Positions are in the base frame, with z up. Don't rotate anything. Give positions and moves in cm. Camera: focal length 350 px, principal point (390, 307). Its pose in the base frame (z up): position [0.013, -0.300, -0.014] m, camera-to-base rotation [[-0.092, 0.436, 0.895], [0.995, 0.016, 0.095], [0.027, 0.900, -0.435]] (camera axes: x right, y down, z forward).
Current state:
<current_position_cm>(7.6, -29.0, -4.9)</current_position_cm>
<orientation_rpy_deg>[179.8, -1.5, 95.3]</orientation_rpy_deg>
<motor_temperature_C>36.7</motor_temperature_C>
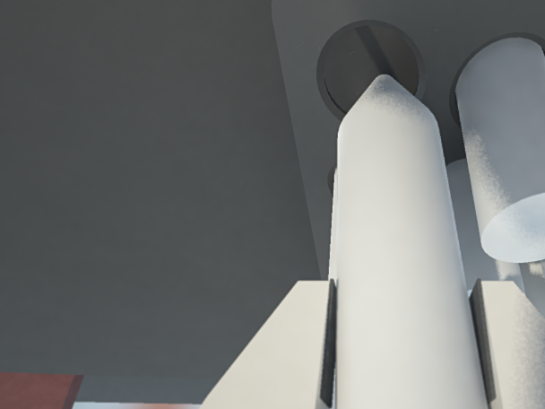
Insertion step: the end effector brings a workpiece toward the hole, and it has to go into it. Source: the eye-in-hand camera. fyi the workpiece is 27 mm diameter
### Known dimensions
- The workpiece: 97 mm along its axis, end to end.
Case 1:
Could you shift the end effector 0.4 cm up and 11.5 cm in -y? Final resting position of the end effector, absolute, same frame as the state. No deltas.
(7.6, -40.5, -4.5)
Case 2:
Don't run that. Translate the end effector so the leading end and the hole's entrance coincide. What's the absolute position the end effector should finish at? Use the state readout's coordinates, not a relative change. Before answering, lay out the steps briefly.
Now at (7.6, -29.0, -4.9)
Move by (0.0, -0.4, -0.1)
x: 7.6 + 0.0 = 7.6
y: -29.0 - 0.4 = -29.4
z: -4.9 - 0.1 = -5.0
Answer: (7.6, -29.4, -5.0)
